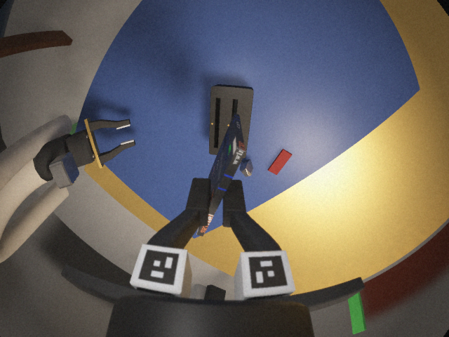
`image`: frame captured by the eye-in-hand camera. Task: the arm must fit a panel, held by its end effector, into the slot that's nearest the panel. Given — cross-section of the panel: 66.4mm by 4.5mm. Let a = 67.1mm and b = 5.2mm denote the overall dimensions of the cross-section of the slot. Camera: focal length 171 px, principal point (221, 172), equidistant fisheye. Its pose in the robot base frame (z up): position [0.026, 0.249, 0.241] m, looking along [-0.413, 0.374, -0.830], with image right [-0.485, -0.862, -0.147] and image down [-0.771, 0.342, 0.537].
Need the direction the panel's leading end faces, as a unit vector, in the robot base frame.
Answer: [0.04, 0.08, -1.00]
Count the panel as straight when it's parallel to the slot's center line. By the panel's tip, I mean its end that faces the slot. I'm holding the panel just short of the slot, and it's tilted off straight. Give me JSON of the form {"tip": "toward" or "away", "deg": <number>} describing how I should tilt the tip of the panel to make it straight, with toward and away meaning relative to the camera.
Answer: {"tip": "toward", "deg": 2}
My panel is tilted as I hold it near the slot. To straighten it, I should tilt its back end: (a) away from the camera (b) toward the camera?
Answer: a
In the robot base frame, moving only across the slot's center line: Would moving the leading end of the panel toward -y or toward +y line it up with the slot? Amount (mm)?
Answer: -y, 3 mm
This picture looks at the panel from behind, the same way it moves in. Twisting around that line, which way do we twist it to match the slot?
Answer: Counterclockwise.
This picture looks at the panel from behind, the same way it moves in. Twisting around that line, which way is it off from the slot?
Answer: Clockwise.
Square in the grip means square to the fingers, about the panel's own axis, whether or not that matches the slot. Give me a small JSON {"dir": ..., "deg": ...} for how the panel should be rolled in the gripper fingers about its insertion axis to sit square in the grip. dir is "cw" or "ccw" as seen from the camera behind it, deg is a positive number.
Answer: {"dir": "ccw", "deg": 17}
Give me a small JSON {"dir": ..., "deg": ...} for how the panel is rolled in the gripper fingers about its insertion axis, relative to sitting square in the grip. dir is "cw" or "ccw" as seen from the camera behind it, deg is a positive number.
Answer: {"dir": "cw", "deg": 17}
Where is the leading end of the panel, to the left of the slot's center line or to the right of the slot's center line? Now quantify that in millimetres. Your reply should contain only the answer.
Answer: left, 3 mm
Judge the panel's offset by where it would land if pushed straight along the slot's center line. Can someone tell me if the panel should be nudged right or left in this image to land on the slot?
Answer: It should be nudged right.
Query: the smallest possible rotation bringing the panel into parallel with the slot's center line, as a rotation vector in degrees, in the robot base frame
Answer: [-5, 2, 0]
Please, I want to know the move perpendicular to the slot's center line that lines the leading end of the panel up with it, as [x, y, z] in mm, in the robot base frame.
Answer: [-2.0, -2.9, 0.0]
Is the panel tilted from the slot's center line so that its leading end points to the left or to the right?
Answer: left
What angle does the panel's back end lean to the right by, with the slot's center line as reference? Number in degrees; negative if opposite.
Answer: 5
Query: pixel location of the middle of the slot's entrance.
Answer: (233, 125)
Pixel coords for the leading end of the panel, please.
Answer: (222, 147)
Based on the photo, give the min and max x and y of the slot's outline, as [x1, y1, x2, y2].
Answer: [229, 99, 237, 149]
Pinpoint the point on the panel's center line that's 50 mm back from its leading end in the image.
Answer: (218, 178)
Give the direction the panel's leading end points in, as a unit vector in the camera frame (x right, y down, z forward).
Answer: [0.05, -0.53, 0.84]
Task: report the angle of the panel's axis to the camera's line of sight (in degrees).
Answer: 24°
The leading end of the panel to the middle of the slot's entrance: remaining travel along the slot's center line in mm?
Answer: Hard to tell at this size: roughly 61 to 84 mm. A closer look would help.
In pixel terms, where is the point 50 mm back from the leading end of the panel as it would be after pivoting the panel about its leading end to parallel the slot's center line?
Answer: (211, 178)
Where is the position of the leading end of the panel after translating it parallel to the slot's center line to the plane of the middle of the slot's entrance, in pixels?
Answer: (230, 125)
